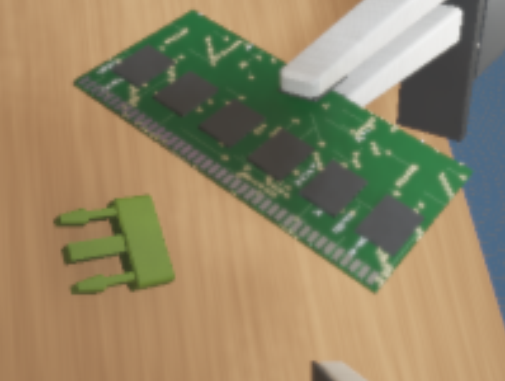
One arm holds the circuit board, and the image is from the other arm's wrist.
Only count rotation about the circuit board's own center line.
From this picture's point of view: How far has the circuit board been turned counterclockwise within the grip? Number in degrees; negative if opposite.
-18
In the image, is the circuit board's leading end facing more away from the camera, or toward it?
Toward
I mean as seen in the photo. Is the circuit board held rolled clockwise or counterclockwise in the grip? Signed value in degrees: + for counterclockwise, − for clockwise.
-18
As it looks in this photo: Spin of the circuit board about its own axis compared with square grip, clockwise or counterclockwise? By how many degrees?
18° clockwise
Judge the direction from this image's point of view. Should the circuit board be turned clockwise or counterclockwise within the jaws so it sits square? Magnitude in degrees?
18° counterclockwise
